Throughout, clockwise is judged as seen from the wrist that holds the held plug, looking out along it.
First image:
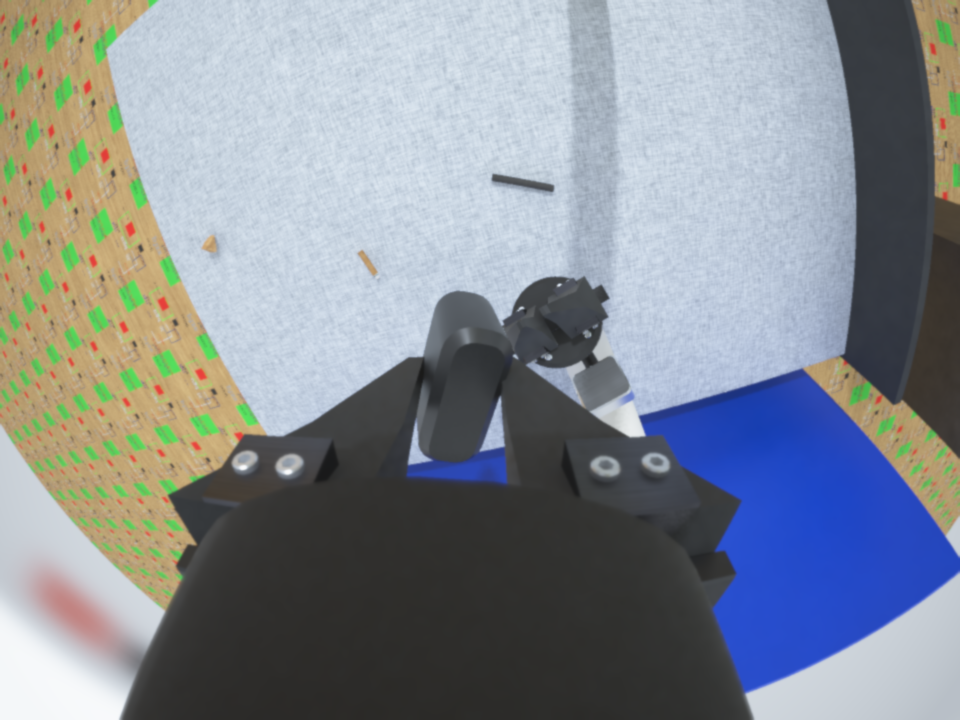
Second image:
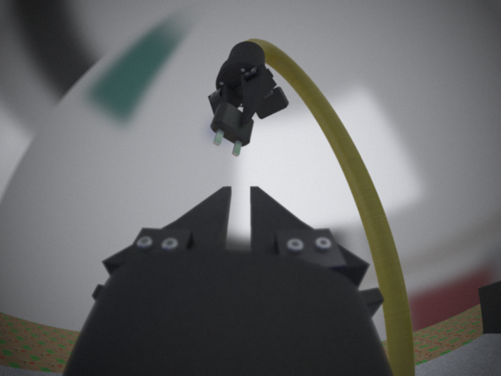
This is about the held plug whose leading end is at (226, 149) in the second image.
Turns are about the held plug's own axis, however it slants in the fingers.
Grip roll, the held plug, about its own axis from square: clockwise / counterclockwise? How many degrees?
Clockwise, 15.8°
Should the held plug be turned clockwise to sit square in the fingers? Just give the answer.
No
